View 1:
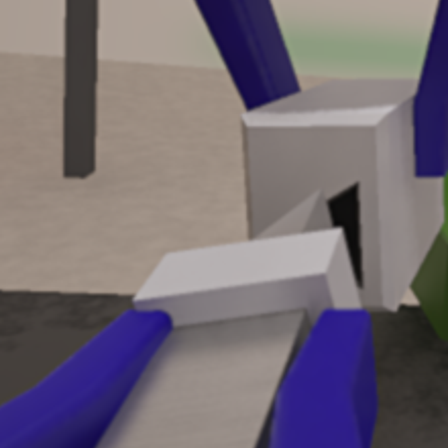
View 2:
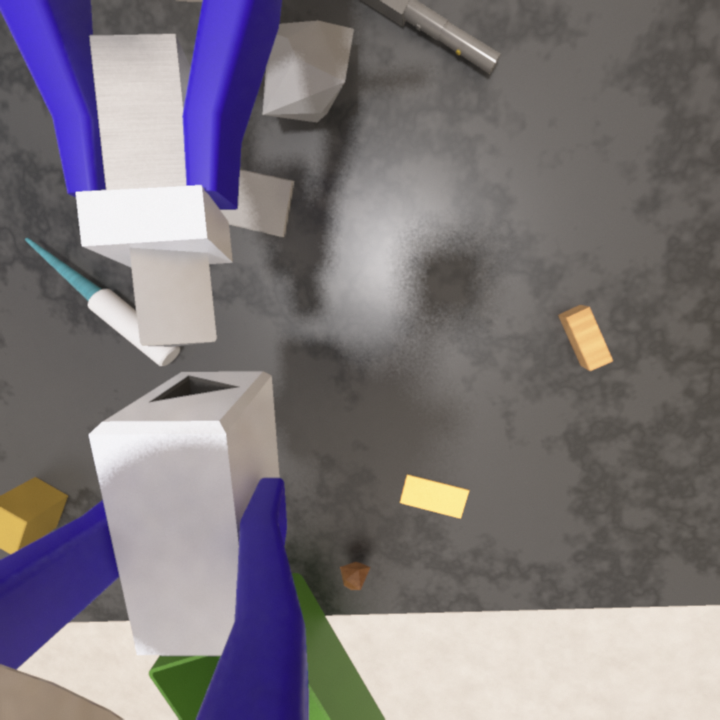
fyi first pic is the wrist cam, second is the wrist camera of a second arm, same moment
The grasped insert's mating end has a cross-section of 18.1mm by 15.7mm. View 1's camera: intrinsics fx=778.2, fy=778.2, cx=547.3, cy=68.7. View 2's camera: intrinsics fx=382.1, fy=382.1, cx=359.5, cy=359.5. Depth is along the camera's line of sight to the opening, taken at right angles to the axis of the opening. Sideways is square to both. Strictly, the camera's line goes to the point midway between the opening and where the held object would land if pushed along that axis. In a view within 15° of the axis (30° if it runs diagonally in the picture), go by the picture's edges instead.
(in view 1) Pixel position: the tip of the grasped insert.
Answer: x=306, y=230

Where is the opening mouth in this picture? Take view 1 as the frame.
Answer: x=329, y=236

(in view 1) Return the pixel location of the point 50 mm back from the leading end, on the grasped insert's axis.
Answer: x=220, y=425

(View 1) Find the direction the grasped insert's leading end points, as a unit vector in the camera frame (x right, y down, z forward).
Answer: [-0.06, -0.33, 0.94]

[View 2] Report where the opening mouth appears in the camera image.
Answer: x=193, y=387

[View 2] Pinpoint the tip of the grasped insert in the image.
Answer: x=176, y=344

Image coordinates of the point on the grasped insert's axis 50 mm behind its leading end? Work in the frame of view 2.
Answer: x=156, y=156

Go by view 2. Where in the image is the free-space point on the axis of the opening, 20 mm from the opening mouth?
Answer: x=184, y=319

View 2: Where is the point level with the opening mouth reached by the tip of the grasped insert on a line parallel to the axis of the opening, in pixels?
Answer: x=183, y=394

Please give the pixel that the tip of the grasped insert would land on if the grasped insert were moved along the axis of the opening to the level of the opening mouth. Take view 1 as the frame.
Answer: x=328, y=209

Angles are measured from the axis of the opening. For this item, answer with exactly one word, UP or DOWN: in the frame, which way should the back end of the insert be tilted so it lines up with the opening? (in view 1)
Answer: UP

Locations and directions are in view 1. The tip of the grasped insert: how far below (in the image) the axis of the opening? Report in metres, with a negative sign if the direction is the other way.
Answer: -0.0058

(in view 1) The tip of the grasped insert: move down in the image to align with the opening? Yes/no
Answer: Yes

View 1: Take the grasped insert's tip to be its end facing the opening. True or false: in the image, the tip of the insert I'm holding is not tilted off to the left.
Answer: False

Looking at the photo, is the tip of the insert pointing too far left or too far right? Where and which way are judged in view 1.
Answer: It's pointing too far left.

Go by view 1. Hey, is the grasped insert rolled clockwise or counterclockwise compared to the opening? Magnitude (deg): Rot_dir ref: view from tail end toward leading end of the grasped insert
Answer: Counterclockwise, 7°

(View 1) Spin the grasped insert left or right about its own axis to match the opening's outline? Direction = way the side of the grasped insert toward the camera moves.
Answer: Right
